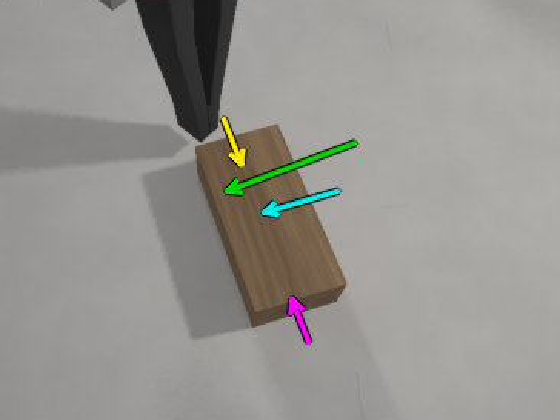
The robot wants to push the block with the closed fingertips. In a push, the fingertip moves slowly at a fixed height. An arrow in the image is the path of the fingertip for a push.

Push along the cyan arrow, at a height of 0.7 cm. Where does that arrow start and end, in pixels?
From (338, 191) to (264, 212)

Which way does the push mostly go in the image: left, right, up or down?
left

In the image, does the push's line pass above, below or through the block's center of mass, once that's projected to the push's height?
Above it

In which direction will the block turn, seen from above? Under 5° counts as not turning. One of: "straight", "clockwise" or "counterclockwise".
counterclockwise
